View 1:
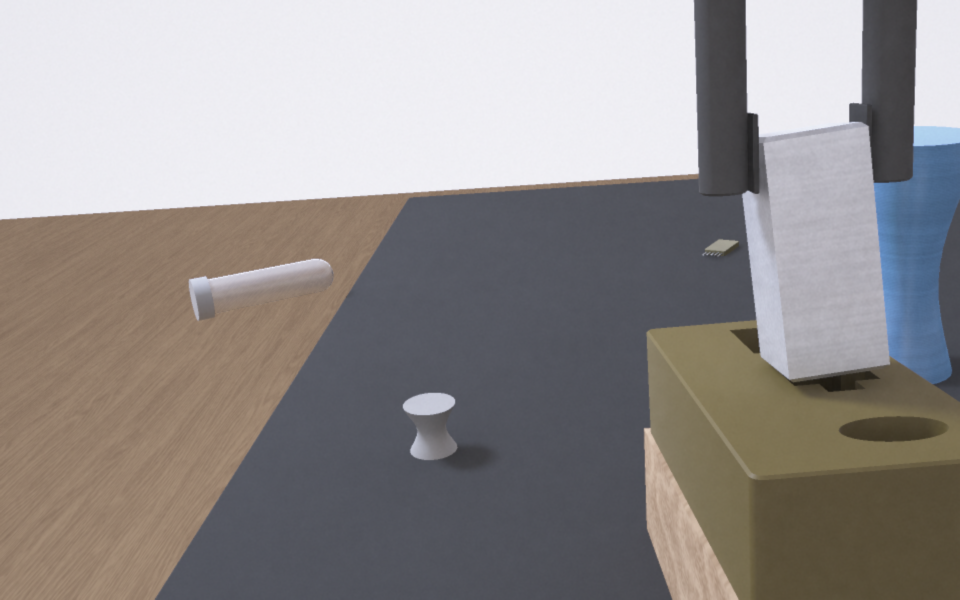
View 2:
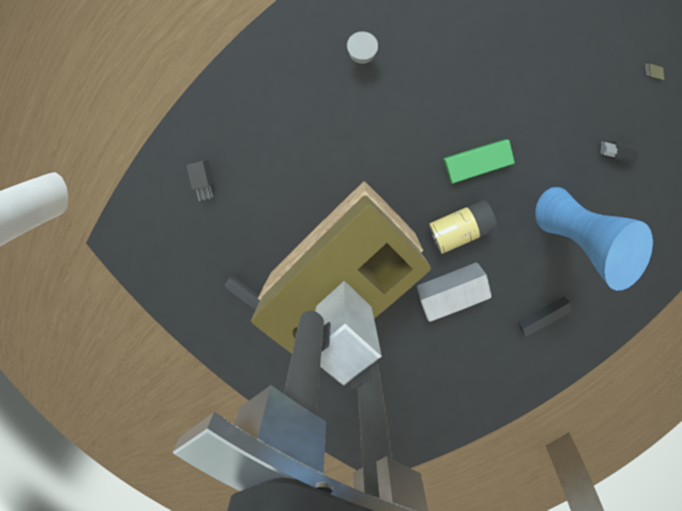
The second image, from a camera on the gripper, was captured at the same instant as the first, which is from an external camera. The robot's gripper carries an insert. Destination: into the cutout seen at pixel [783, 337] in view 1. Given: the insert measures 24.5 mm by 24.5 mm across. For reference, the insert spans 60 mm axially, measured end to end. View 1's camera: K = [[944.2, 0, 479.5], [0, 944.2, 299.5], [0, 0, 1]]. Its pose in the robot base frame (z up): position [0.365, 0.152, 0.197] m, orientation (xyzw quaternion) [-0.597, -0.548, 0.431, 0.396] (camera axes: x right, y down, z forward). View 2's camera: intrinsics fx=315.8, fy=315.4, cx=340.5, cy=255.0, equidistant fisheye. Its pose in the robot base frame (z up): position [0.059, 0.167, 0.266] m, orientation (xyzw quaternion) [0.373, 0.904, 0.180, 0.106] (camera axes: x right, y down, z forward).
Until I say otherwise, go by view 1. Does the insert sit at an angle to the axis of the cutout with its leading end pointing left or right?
right

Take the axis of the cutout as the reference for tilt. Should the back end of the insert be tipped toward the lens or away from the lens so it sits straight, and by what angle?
Toward the lens, 2.4°

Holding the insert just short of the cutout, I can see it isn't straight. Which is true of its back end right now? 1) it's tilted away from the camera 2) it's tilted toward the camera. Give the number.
1

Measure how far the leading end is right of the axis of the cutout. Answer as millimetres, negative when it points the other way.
10.2

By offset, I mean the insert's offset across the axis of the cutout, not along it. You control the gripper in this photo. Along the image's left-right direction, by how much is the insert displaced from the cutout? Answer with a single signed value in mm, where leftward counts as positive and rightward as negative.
-10.2 mm

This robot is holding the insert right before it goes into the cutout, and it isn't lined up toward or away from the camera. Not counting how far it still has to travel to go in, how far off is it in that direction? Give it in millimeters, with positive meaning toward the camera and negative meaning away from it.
+33.4 mm

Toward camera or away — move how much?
33.4 mm away from the camera.

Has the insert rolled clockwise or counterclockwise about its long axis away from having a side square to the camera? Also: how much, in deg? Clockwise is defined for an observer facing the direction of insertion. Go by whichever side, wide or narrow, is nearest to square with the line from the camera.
17.7 degrees counterclockwise

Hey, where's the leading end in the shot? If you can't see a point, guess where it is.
(822, 364)

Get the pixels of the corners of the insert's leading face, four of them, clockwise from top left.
(767, 361), (849, 348), (883, 368), (793, 382)

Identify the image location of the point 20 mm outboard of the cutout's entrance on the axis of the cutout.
(782, 271)

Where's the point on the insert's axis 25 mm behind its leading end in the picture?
(812, 269)

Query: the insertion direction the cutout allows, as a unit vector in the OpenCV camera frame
[0.08, 0.97, 0.24]

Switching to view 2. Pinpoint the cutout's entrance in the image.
(385, 269)

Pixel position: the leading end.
(343, 305)

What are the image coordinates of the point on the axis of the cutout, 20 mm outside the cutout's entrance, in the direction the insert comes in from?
(390, 283)

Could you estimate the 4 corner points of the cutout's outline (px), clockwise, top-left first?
(357, 269), (386, 242), (413, 269), (384, 294)

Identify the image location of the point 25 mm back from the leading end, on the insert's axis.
(344, 323)

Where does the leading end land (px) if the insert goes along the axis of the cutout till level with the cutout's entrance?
(343, 303)

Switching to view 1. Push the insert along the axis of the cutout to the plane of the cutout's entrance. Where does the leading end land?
(822, 375)

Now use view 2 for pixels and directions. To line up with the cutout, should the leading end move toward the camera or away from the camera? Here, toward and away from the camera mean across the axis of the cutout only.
toward

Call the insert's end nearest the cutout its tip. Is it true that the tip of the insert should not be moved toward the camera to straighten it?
No
